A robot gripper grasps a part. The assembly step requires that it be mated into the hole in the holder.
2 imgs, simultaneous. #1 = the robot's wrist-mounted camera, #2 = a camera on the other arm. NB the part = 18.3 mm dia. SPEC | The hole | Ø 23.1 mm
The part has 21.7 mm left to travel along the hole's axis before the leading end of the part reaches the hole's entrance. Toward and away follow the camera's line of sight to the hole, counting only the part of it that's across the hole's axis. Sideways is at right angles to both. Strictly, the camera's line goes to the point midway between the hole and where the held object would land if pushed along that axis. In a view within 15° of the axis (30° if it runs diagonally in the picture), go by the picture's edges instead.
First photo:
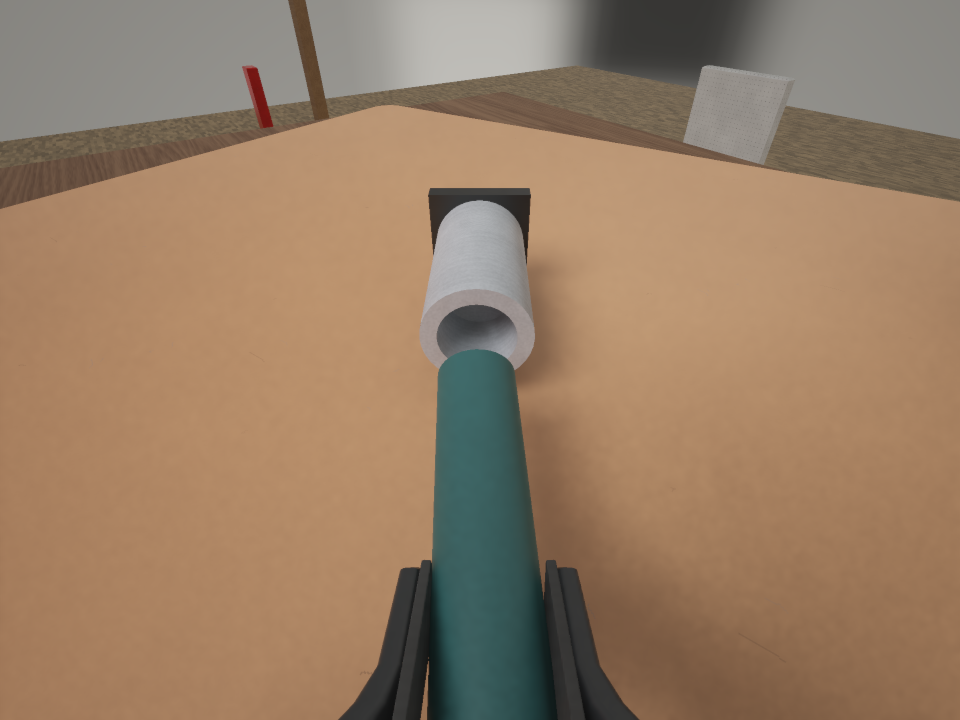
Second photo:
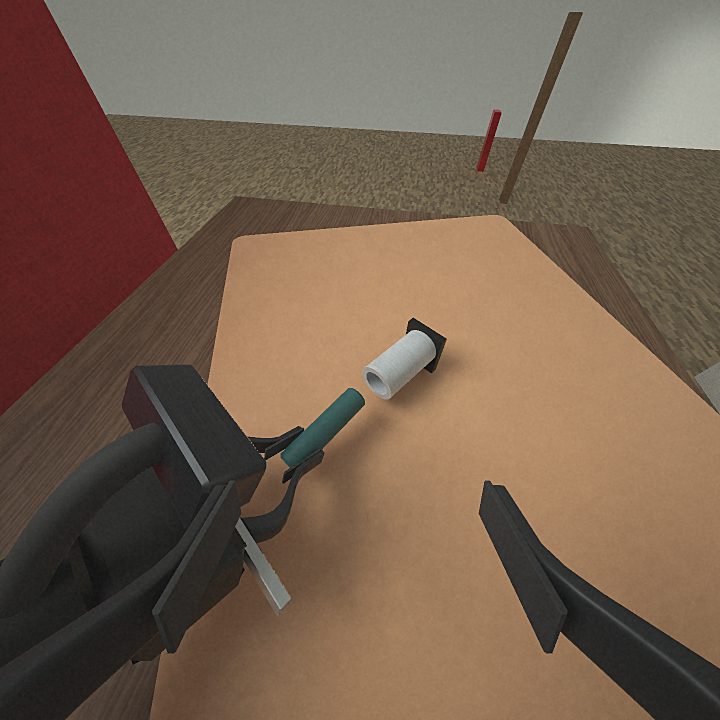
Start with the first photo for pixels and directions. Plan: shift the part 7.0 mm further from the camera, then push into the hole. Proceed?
Not yet. Tilt the part's rear end 3° to the left and 5° nearer to the camera, pivoting on its tip. Then make that move, and slide it straight in.

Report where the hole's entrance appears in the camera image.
(477,338)

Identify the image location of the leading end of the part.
(476,371)

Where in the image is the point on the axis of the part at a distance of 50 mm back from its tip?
(486,593)

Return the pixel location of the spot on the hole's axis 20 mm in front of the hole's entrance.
(475,387)

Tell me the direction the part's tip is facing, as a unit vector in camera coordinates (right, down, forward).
[-0.05, -0.71, 0.70]

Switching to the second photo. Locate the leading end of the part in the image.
(357,395)

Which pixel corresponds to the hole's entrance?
(376,383)

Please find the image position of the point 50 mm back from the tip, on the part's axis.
(309,443)

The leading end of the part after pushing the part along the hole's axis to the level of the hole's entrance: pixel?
(376,379)

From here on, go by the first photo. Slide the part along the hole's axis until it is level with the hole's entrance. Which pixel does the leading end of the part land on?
(477,318)
